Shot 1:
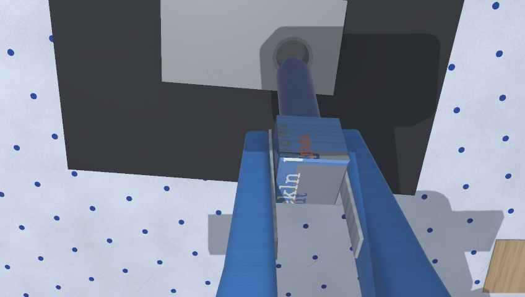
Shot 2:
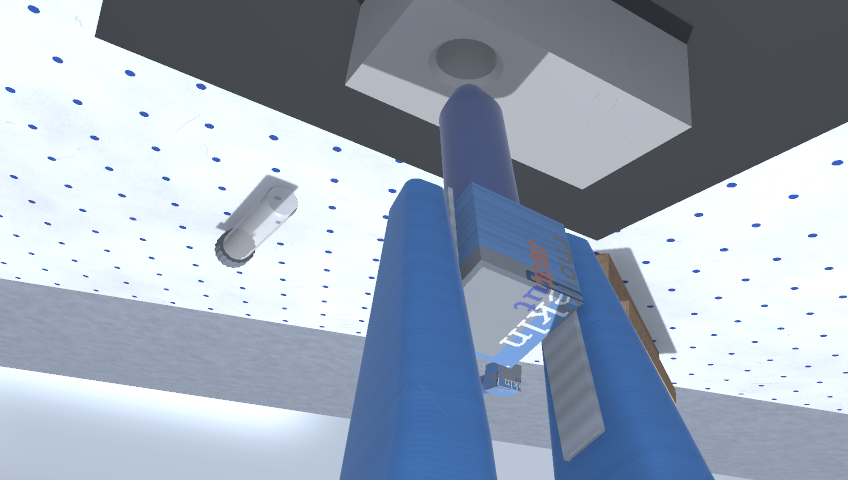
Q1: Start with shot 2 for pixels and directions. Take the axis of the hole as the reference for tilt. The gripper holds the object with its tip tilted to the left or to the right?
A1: The tip is tilted to the left.
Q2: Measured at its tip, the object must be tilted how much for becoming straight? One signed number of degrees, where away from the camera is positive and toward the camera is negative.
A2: -21°
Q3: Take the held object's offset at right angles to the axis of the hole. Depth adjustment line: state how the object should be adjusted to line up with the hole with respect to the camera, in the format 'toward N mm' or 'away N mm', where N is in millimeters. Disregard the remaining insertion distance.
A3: away 0.6 mm
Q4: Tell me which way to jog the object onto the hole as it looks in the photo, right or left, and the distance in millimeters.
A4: Left, 1.2 millimeters
